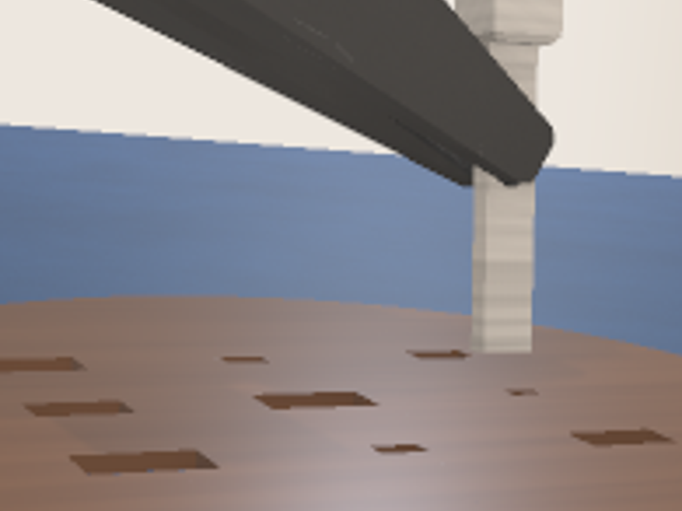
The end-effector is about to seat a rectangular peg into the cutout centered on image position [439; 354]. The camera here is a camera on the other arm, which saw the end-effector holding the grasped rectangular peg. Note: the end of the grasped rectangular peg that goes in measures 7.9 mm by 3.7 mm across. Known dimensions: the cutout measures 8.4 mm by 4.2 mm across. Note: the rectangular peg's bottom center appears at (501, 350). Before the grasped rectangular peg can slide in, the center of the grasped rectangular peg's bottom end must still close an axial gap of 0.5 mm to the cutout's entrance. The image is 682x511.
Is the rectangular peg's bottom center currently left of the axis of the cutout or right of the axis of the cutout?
right

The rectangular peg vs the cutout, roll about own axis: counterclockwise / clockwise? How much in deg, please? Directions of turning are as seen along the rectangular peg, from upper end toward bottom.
Hard to tell from this view: probably between 8° clockwise and 22° counterclockwise. A closer look or another angle would help.

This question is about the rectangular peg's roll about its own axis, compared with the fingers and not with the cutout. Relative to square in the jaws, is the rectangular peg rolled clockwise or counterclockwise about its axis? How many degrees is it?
Unclear from this view: somewhere between 13° clockwise and 17° counterclockwise. I'd look again from closer, or from another side.

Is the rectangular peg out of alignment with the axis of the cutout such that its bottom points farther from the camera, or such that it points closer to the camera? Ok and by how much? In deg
closer, 8°

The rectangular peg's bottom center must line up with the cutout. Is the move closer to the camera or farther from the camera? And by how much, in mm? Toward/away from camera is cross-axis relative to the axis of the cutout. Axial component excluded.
Can't tell exactly from this view: probably between 7 mm closer and 4 mm farther. I'd look again from closer, or from another side.

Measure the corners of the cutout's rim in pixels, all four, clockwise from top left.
(406, 352), (458, 350), (473, 357), (420, 358)

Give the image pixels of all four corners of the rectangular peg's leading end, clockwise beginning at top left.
(470, 350), (517, 349), (531, 351), (483, 351)

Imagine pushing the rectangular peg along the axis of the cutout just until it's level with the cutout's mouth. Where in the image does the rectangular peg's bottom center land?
(500, 353)
